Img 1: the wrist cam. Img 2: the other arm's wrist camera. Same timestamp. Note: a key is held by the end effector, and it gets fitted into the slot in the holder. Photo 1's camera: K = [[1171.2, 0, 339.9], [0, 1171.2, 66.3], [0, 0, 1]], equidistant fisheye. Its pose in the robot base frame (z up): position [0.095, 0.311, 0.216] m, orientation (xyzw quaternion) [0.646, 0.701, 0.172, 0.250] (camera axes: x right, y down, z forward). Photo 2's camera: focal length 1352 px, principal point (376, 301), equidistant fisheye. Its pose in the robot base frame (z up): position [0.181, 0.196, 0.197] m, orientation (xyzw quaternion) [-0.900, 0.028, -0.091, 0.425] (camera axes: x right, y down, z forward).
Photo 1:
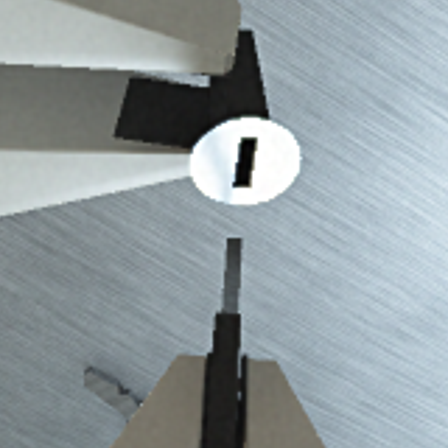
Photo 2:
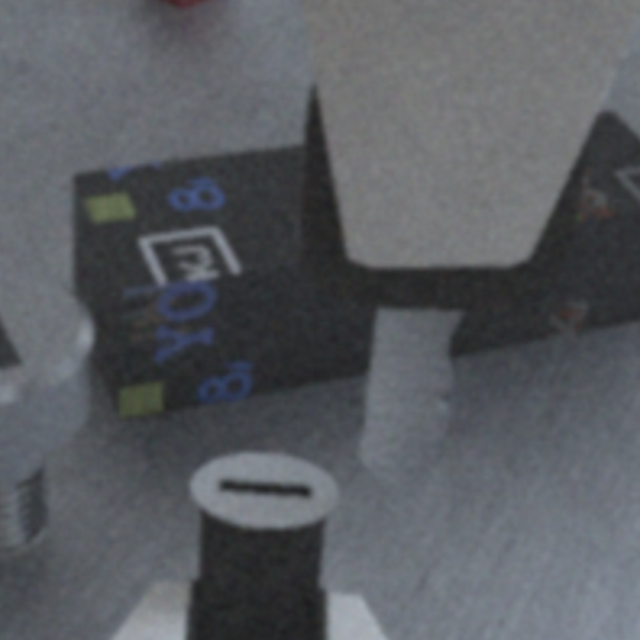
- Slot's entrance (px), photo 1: (245, 162)
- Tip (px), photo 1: (234, 246)
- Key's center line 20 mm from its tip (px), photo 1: (228, 353)
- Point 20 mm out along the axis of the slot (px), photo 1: (262, 267)
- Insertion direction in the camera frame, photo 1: [-0.17, -0.57, 0.80]
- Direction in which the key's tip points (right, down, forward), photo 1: [-0.02, -0.56, 0.83]
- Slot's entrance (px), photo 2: (265, 489)
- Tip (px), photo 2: (400, 479)
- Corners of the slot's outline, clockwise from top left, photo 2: (218, 479), (312, 485), (312, 498), (217, 492)
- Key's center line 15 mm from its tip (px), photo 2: (418, 353)
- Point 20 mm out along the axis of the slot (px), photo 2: (278, 305)
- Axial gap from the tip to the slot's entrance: 2.3 mm
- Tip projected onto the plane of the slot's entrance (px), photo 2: (398, 498)
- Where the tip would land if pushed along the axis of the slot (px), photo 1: (233, 235)

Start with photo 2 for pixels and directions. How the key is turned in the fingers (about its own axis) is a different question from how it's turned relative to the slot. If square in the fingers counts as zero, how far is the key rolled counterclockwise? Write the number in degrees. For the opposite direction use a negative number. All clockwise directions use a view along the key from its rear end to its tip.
1

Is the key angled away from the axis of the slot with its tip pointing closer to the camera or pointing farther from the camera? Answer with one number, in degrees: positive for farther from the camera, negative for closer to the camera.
8

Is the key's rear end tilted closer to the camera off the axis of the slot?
Yes

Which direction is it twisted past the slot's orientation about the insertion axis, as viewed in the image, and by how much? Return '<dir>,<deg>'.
counterclockwise,5

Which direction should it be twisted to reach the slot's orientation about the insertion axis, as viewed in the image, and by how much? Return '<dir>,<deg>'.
clockwise,5

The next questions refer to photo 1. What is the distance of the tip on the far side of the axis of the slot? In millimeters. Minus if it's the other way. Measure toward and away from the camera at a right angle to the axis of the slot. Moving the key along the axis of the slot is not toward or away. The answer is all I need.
13.0

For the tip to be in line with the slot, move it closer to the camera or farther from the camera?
Closer
